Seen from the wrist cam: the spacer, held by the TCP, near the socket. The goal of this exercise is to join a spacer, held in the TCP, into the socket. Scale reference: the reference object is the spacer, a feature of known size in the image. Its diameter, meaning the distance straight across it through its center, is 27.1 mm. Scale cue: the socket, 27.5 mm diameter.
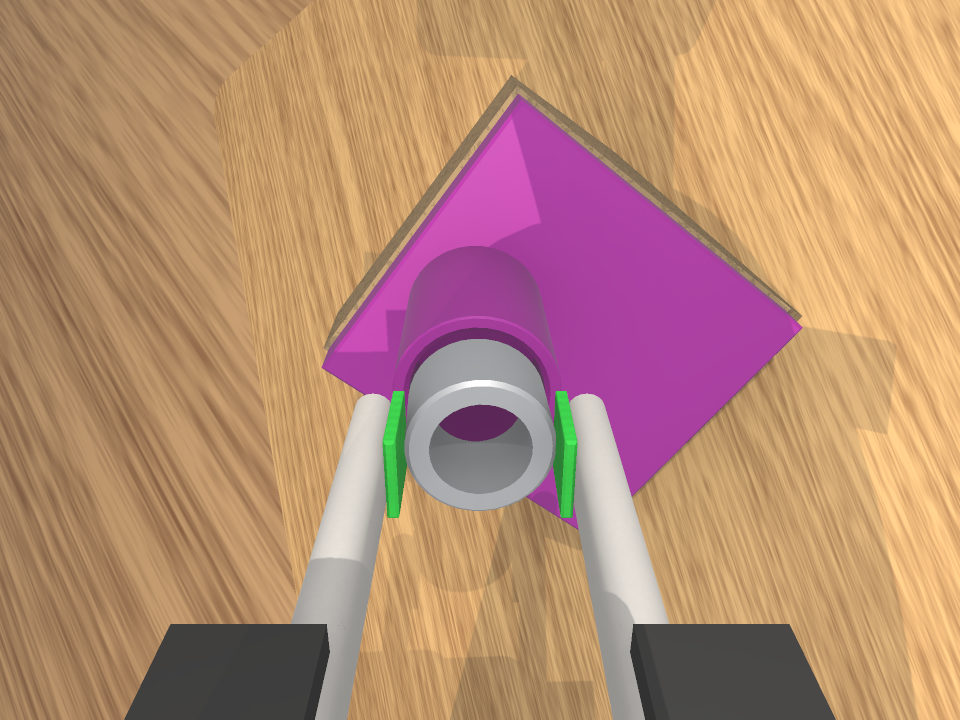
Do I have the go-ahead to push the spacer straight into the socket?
Yes. It's lined up and straight, so guide it straight in.
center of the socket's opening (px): (477, 395)
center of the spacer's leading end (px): (476, 401)
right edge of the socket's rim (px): (545, 393)
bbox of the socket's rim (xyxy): [408, 332, 545, 453]
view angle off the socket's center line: 28°
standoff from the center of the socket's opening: 3 mm
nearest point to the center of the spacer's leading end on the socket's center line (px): (477, 401)
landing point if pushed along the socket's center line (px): (476, 394)
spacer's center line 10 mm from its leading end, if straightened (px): (477, 427)
